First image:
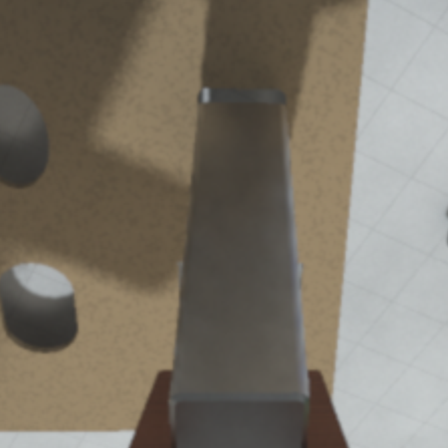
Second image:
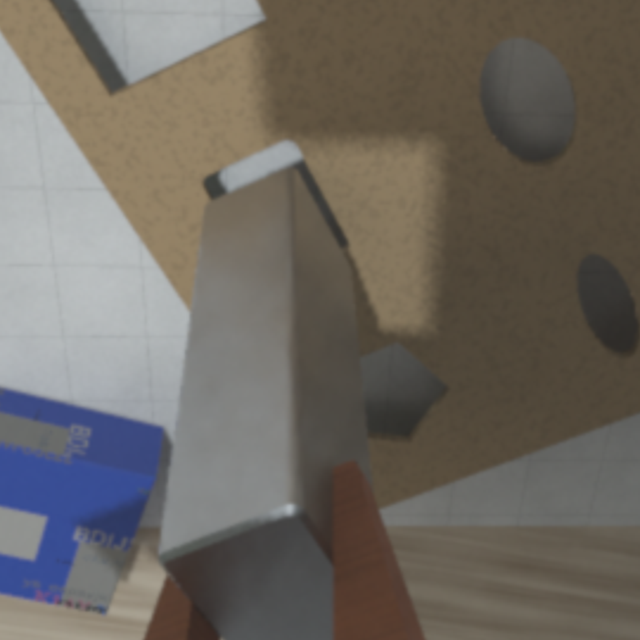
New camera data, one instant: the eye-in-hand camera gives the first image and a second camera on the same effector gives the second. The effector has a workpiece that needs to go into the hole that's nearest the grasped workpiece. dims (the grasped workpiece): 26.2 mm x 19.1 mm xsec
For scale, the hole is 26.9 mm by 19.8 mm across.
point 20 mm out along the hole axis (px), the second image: (276, 270)
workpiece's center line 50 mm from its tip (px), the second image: (277, 408)

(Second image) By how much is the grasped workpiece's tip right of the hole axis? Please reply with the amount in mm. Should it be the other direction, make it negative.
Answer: 0
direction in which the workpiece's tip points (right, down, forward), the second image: [-0.05, -0.56, 0.83]

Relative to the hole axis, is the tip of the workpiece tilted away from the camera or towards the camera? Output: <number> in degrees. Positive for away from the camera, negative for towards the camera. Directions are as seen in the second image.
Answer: 0
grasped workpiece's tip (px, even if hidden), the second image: (279, 238)
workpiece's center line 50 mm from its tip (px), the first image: (240, 298)
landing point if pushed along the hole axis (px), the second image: (279, 220)

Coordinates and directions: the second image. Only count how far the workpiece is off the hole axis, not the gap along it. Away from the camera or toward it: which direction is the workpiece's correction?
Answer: Toward the camera.

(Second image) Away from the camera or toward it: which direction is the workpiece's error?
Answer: Away from the camera.
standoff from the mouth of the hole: 7 mm
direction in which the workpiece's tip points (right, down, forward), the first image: [-0.05, -0.56, 0.82]
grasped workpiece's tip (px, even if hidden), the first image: (241, 153)
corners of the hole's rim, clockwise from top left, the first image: (197, 88), (286, 89), (282, 191), (199, 190)
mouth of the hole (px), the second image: (277, 215)
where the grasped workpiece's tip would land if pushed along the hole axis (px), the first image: (242, 137)
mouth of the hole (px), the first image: (241, 142)
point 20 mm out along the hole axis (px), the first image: (241, 189)
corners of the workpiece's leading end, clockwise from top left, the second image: (206, 205), (291, 167), (349, 270), (268, 304)
